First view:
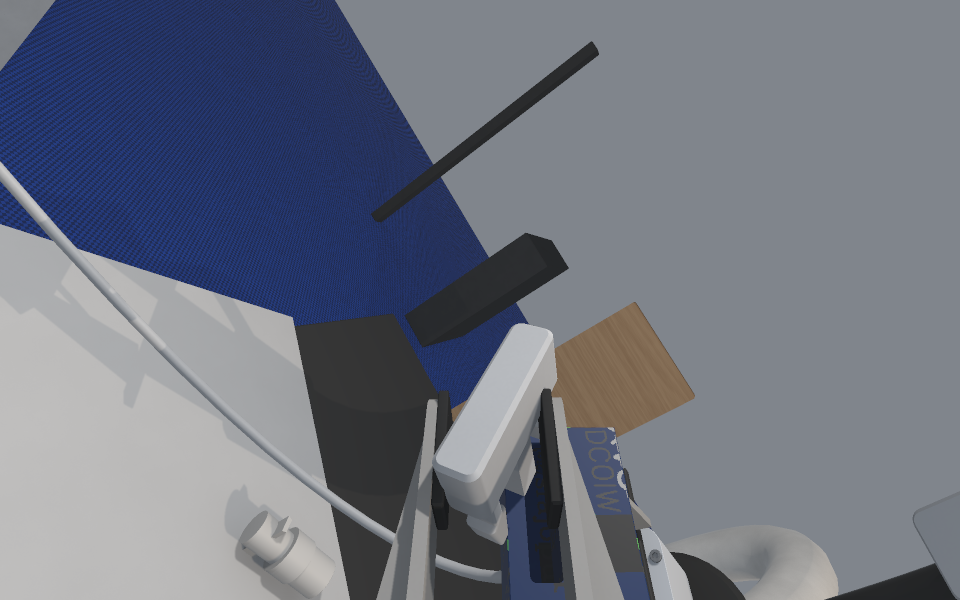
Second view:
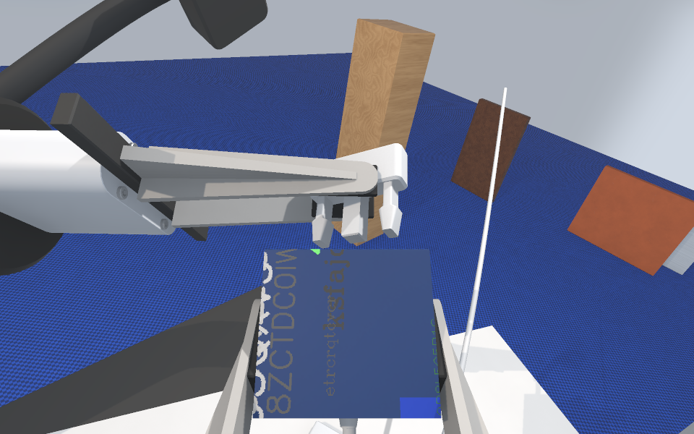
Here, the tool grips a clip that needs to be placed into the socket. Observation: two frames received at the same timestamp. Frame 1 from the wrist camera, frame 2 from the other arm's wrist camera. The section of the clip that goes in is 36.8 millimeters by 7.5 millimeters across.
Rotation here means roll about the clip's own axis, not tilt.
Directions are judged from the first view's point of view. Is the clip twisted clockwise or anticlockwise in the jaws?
clockwise
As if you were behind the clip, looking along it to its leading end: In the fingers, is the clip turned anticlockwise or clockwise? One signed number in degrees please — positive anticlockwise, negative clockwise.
-27
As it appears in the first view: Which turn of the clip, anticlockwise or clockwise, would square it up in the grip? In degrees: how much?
27 deg anticlockwise
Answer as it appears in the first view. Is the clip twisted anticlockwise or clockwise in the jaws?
clockwise
